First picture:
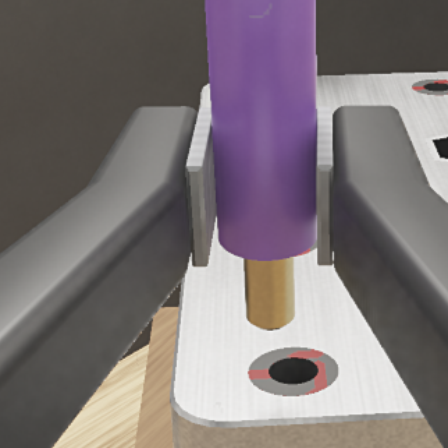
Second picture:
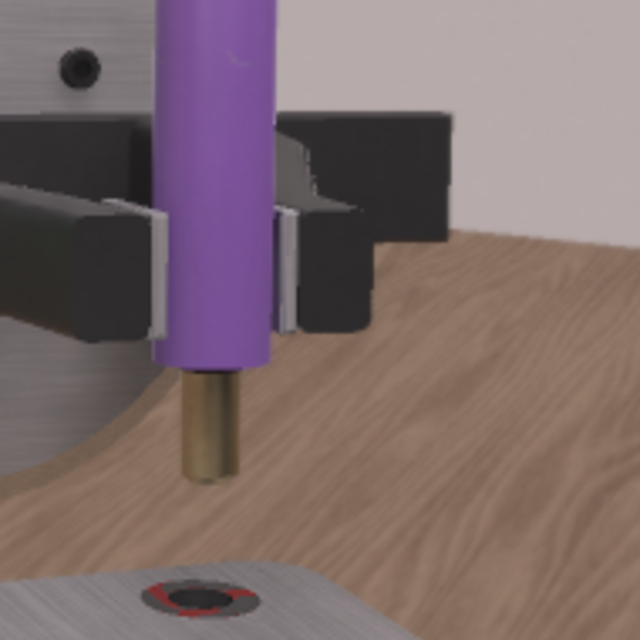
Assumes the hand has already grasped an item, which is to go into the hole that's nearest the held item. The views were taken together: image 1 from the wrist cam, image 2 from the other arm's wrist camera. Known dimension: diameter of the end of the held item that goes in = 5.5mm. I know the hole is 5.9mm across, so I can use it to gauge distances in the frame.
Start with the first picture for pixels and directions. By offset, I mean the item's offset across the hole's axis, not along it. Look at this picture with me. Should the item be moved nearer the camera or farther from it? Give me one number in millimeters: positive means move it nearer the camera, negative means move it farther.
-4.7 mm
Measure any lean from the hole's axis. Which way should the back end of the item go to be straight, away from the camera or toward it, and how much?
Away from the camera, 5 degrees.
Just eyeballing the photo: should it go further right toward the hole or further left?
It should go further right.
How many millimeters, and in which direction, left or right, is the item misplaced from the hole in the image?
2.4 mm, left
